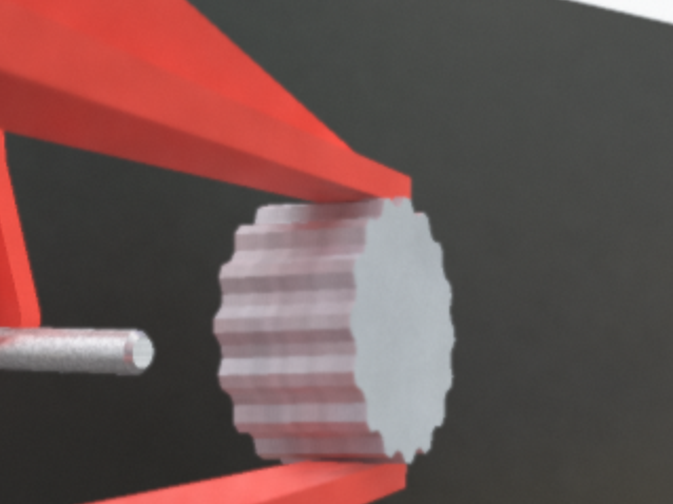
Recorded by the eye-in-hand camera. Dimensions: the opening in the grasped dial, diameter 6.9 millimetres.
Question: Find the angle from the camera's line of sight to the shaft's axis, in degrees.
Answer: 53.4
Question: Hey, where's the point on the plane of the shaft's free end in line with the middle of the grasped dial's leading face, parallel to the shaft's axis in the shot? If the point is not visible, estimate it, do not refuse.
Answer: (116, 329)
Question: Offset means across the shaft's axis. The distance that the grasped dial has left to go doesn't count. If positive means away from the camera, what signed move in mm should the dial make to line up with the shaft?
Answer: +6 mm
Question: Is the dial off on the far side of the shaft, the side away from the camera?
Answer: No
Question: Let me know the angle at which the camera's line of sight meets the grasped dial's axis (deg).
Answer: 61.4
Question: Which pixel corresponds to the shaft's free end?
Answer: (142, 352)
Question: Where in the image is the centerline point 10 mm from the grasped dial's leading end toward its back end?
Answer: (353, 331)
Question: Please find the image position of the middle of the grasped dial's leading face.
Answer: (286, 333)
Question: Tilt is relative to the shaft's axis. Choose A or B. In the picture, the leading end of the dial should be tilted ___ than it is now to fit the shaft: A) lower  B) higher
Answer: B
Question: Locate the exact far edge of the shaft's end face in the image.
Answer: (152, 352)
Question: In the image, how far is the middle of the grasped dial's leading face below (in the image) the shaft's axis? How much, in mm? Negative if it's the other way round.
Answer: -3
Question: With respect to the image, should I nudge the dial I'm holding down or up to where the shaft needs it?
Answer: down
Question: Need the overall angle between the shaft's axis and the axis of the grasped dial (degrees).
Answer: 3.4
